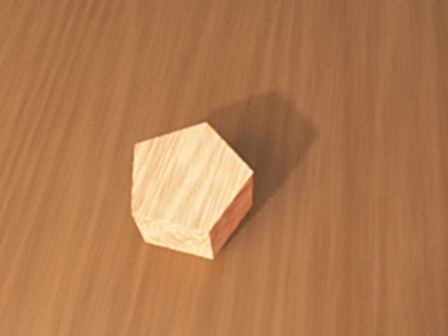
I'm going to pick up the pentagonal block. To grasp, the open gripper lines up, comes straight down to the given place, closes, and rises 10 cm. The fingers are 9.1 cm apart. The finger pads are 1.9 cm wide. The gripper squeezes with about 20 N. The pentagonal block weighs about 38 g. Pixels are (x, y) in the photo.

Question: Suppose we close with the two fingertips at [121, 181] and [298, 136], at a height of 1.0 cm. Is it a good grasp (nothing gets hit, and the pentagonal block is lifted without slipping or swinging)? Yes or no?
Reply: Yes
